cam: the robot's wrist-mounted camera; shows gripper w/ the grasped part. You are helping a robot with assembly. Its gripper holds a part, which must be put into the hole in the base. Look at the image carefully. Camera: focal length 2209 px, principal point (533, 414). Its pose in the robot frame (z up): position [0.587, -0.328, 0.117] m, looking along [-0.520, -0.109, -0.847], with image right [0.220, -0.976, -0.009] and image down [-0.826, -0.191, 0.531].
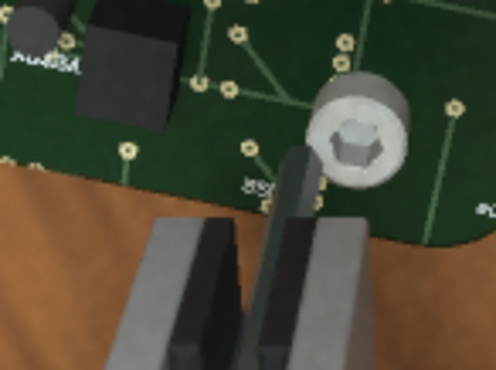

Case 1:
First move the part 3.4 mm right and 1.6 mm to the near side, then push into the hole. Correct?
No. Turn the part 13° clockwise, as seen from its back end. Then make that move, and push it straight in.

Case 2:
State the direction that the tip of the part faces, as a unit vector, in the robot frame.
[0.00, 0.00, -1.00]

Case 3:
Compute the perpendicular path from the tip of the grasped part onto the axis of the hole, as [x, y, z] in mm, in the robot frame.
[1.6, -3.4, 0.0]

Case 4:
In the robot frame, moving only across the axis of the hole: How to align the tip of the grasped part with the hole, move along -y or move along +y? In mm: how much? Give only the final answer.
-y, 3.4 mm

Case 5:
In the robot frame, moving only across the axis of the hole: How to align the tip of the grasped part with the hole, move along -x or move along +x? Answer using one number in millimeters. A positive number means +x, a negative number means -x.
1.6
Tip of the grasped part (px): (302, 162)
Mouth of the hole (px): (356, 145)
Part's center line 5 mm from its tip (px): (295, 194)
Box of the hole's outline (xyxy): [330, 121, 382, 168]
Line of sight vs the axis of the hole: 26°
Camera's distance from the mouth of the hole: 15.5 cm
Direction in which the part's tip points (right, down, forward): [0.01, -0.53, 0.85]
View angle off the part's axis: 26°
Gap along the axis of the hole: 1.1 mm
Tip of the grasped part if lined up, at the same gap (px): (354, 151)
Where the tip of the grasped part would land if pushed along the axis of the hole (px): (303, 155)
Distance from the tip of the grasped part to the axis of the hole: 3.8 mm
